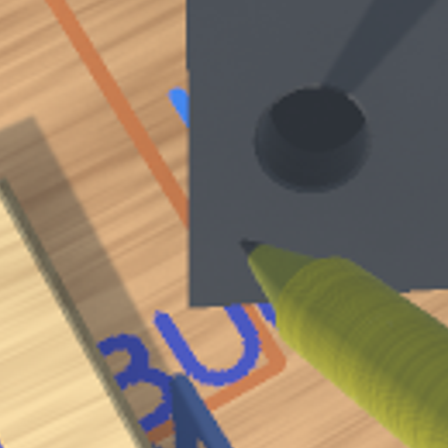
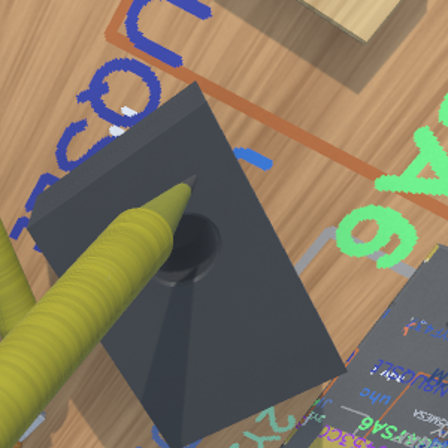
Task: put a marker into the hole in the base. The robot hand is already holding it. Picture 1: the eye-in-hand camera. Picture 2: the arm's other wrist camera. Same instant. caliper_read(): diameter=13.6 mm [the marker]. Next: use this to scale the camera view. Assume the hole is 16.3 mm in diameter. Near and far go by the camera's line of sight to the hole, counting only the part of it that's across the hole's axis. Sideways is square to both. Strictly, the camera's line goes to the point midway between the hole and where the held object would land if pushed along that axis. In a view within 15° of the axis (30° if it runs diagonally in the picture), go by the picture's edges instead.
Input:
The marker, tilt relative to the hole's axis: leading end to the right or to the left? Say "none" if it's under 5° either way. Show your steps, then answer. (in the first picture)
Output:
Leading end at (243, 243)
50 mm back along its center line: (390, 355)
If it were straight, that would be at (208, 358)
The difference has a component of 179.9 px to the right
At about 8.65 px/mm, that's 179.9 / 8.65 = 20.8 mm
Its rear end leans asin(20.8 / 50) = 25° that way, so its leading end points to the left
Answer: left

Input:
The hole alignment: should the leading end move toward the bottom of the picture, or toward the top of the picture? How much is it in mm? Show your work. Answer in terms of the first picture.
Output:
Leading end at (243, 243), hole at (314, 138)
Gap along the axis ≈ 5.6 mm
Pushed straight in, it lands at (246, 233)
Its miss has a component of 90.0 px toward the bottom of the picture
Scale that way ≈ 6.22 px/mm
Offset = 90.0 / 6.22 = 14.5 mm
Answer: 14.5 mm up

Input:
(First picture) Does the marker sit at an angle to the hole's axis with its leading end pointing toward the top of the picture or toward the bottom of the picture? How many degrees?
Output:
4° up

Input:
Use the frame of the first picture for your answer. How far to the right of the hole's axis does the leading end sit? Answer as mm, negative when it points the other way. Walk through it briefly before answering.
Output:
Leading end at (243, 243), hole at (314, 138)
Gap along the axis ≈ 5.6 mm
Pushed straight in, it lands at (246, 233)
Its miss has a component of 70.4 px to the left
Scale that way ≈ 6.82 px/mm
Offset = 70.4 / 6.82 = 10.3 mm
Answer: -10.3
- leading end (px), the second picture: (194, 177)
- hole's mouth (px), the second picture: (181, 250)
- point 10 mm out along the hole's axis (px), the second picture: (183, 264)
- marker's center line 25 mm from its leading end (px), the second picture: (149, 230)
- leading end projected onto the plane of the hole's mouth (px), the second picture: (192, 171)
